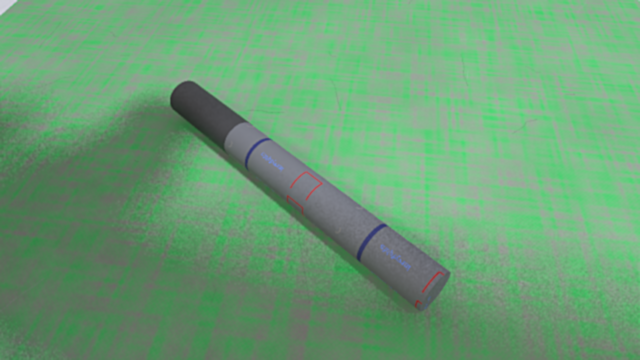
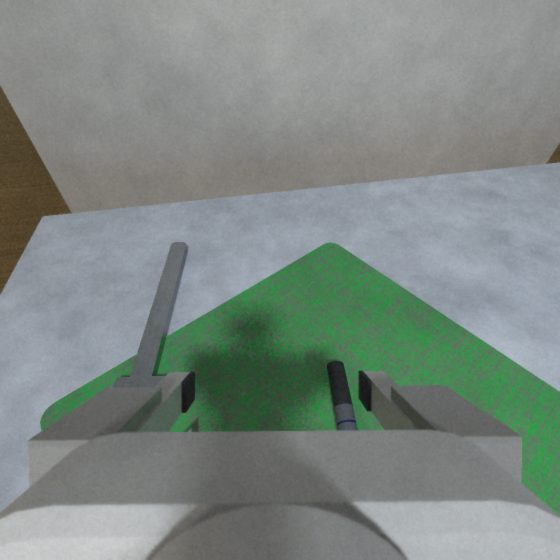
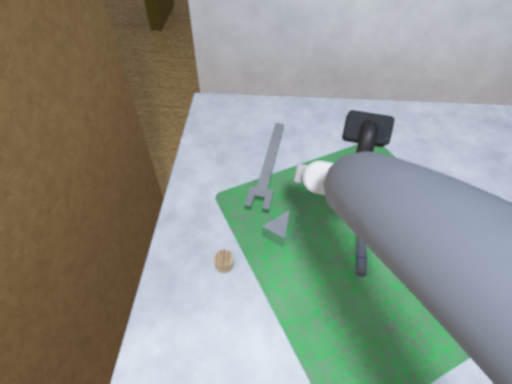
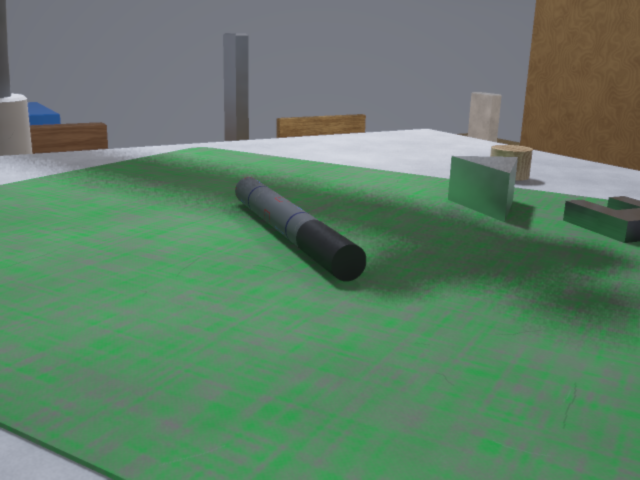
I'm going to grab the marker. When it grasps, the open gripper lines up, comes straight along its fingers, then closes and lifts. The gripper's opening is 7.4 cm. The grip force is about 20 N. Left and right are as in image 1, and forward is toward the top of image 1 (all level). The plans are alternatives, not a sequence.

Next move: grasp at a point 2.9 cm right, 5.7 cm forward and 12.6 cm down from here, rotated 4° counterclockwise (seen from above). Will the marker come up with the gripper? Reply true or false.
false

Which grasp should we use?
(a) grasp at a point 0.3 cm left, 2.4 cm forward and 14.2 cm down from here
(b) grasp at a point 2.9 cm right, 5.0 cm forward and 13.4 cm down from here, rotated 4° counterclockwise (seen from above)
(b)

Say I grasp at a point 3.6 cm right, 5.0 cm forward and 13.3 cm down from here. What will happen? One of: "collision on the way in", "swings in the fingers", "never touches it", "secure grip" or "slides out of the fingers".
secure grip

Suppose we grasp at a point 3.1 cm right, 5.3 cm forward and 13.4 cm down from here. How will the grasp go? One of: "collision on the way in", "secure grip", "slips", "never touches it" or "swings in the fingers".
secure grip

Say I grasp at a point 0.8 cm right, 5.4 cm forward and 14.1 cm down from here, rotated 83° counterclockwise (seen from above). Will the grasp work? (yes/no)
no

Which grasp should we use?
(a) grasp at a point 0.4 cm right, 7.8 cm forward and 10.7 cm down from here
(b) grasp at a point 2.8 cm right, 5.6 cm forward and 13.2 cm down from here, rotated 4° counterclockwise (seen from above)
(b)
